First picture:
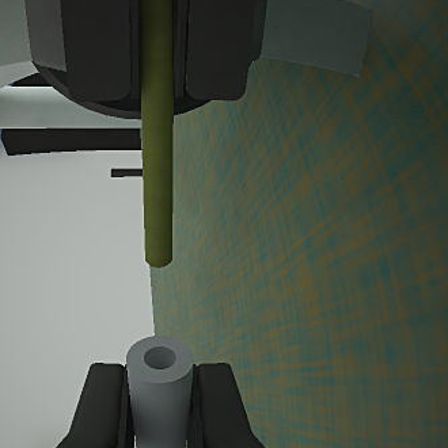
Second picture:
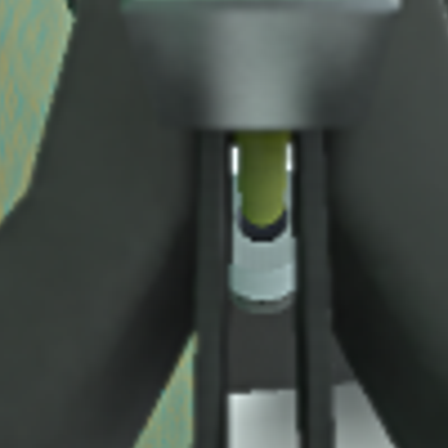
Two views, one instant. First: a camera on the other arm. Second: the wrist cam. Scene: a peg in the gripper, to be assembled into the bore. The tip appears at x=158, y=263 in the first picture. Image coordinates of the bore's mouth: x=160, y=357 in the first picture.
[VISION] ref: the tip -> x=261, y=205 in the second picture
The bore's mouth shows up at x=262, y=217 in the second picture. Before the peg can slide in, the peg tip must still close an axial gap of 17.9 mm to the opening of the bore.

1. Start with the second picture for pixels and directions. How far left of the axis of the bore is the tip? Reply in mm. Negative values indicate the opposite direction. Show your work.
Tip at x=261, y=205, bore at x=262, y=217
Gap along the axis ≈ 17.9 mm
Pushed straight in, it lands at x=262, y=237
Its miss has a component of 0.4 px left
Scale that way ≈ 9.31 px/mm
Offset = 0.4 / 9.31 = 0.0 mm
Final answer: 0.0
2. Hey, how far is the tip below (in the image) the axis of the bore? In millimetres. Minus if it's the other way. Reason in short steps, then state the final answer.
Tip at x=261, y=205, bore at x=262, y=217
Gap along the axis ≈ 17.9 mm
Pushed straight in, it lands at x=262, y=237
Its miss has a component of 20.3 px down in the image
Scale that way ≈ 8.82 px/mm
Offset = 20.3 / 8.82 = 2.3 mm
Final answer: 2.3
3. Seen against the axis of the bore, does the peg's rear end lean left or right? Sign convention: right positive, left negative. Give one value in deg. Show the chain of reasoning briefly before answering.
Tip at x=261, y=205
50 mm back along its center line: x=260, y=17
If it were straight, that would be at x=260, y=17
The difference has a component of 0.0 px left
At about 19.18 px/mm, that's 0.0 / 19.18 = 0.0 mm
Its rear end leans asin(0.0 / 50) = 0° that way
Final answer: 0
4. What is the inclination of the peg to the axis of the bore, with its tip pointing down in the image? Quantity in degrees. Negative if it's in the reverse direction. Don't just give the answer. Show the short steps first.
Tip at x=261, y=205
50 mm back along its center line: x=260, y=17
If it were straight, that would be at x=260, y=17
The difference has a component of 0.0 px up in the image
At about 17.66 px/mm, that's 0.0 / 17.66 = 0.0 mm
Its rear end leans asin(0.0 / 50) = 0° that way
Final answer: 0
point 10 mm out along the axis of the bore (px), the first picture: x=159, y=313
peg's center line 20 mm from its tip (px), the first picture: x=157, y=130
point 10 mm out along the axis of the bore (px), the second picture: x=262, y=199
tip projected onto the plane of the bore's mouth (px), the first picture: x=159, y=348
